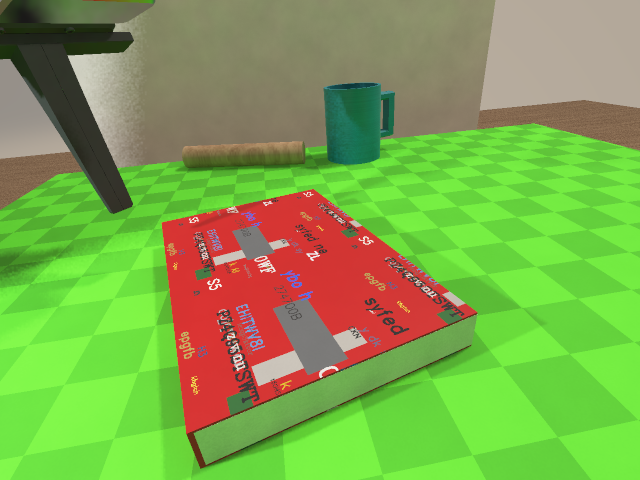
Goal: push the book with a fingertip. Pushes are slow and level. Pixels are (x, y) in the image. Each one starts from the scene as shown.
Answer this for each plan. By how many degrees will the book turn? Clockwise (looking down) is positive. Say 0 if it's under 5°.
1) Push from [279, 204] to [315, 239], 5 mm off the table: 13
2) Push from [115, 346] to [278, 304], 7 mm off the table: -19
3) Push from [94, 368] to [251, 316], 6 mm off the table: -13
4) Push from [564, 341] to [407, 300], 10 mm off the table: 10
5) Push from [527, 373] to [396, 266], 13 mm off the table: -20
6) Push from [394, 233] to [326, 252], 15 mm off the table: 0
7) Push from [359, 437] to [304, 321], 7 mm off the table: 0
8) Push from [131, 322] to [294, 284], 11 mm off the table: -18
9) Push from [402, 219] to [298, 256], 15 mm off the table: 0
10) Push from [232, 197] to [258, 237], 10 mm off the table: 0
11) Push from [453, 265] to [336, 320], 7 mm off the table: 26
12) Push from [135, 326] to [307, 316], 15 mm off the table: -32
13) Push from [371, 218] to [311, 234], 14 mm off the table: -11
